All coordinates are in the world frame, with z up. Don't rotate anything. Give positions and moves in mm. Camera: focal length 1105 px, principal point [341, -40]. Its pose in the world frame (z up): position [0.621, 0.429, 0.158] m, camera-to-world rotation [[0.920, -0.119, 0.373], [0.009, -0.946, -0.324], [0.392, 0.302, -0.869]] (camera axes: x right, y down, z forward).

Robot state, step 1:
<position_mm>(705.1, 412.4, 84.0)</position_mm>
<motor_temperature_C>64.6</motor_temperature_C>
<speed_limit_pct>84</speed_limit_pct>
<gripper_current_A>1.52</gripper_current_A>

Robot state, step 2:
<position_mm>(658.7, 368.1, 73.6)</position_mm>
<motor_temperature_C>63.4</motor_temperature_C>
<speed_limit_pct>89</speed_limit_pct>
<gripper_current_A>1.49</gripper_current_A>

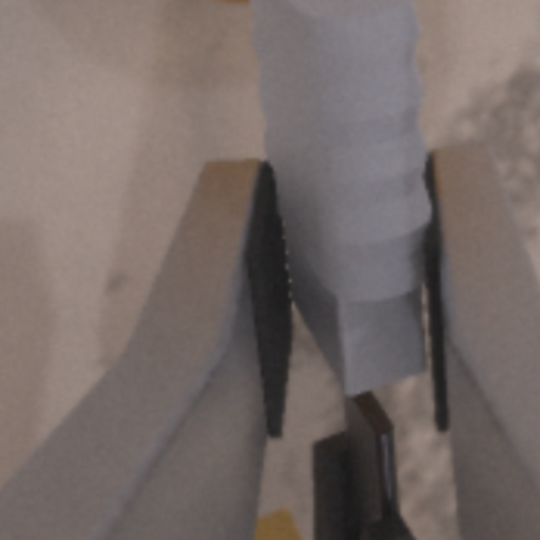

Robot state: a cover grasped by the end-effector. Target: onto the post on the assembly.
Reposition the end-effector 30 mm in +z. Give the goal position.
(658.7, 368.1, 103.6)

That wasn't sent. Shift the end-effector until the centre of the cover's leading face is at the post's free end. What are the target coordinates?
(661.3, 357.3, 70.7)
